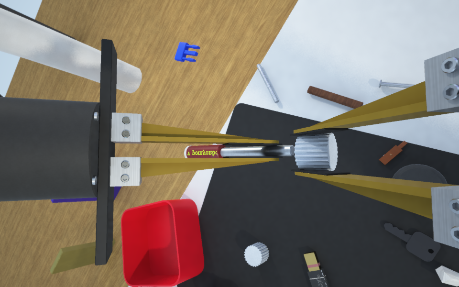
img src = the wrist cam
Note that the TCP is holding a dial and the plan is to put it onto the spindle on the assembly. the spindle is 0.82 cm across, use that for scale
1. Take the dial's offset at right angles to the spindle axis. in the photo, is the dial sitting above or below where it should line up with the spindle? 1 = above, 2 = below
2
